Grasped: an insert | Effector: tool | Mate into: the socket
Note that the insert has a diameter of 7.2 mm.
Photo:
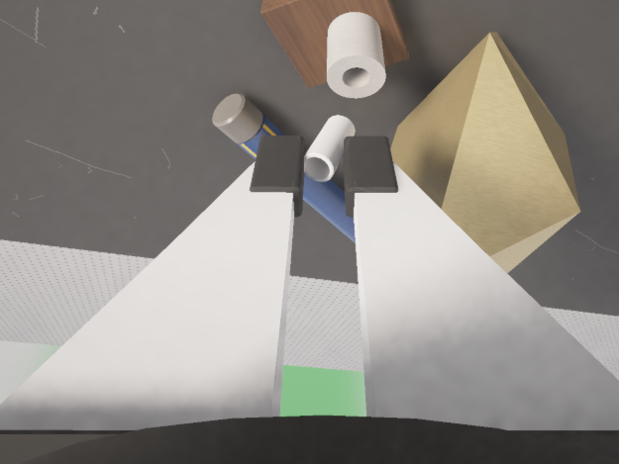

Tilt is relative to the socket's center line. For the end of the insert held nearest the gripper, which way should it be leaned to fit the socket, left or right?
right
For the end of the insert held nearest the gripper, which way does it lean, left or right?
left
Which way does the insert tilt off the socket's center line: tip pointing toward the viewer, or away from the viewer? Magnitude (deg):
away, 19°
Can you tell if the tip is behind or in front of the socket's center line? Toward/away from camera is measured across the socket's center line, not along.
in front
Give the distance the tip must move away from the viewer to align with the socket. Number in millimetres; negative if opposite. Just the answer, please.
+8.1
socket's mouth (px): (356, 77)
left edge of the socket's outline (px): (342, 78)
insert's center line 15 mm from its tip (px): (319, 164)
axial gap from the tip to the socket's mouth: 26.1 mm
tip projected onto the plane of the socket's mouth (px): (339, 57)
